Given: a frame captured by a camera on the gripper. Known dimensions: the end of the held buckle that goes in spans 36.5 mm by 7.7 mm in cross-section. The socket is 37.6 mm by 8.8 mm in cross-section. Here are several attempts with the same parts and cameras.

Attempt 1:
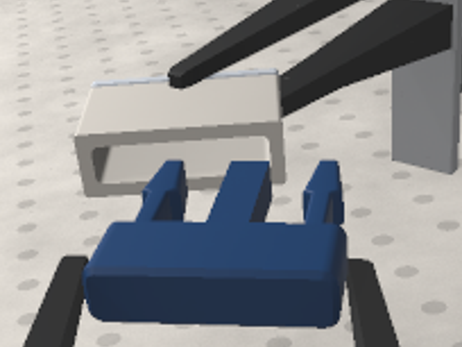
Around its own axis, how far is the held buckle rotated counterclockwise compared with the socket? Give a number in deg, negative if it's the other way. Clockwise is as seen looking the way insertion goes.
0
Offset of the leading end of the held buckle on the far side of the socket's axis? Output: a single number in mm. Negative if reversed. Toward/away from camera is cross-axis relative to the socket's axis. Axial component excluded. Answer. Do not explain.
-9
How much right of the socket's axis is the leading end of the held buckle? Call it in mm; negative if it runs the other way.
14
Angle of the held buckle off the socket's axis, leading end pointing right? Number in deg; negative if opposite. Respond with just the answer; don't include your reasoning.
10
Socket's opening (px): (181,160)
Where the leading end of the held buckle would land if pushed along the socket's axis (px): (251,124)

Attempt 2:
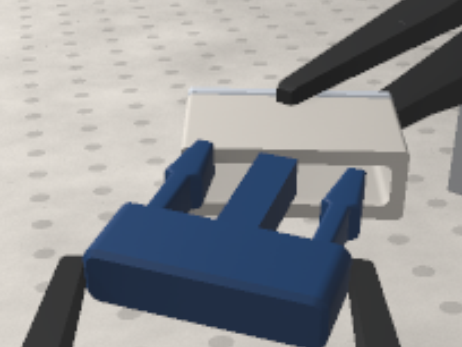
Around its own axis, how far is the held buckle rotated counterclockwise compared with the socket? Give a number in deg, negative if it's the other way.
0
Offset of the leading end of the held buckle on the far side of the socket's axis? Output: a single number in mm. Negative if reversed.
-6
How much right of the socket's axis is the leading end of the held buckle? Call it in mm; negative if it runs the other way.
-3
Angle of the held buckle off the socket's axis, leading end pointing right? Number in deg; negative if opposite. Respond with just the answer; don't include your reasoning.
19
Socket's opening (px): (294,184)
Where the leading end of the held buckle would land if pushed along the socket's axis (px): (278,158)

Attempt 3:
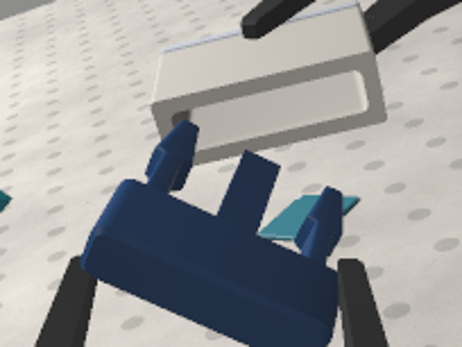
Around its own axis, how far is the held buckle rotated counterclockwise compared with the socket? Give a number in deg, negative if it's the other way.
-37
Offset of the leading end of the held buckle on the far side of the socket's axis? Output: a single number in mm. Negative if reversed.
7
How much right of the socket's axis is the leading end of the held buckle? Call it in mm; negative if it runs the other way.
-3
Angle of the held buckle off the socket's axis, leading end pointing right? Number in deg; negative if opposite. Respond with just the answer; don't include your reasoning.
12
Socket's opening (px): (269,112)
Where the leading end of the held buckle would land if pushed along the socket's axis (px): (255,146)
